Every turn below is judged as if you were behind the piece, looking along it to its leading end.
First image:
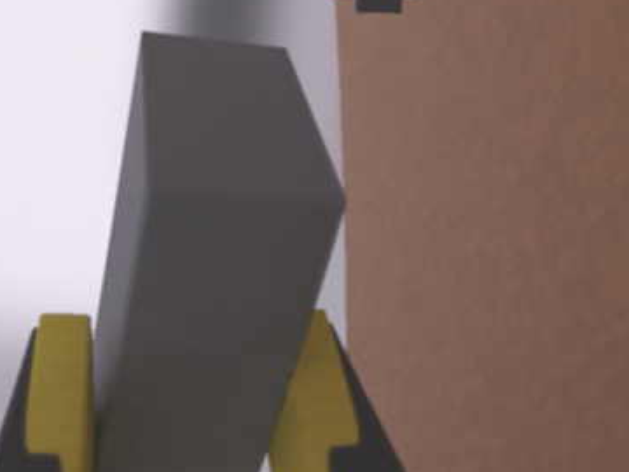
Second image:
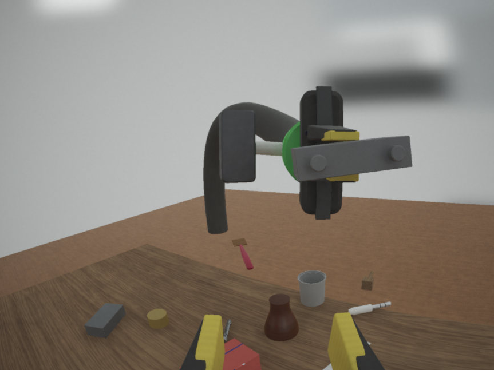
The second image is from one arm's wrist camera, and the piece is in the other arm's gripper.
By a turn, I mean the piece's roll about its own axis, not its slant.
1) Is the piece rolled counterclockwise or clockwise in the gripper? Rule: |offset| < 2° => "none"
clockwise
